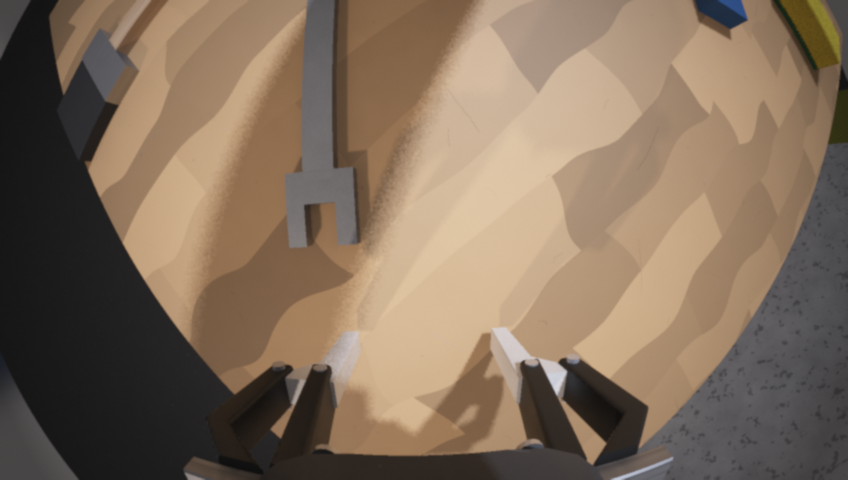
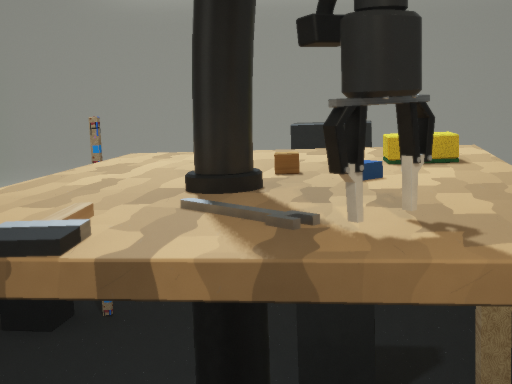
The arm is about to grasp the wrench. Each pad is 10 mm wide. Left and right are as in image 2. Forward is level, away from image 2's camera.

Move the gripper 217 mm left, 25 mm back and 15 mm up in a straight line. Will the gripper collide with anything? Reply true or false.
false
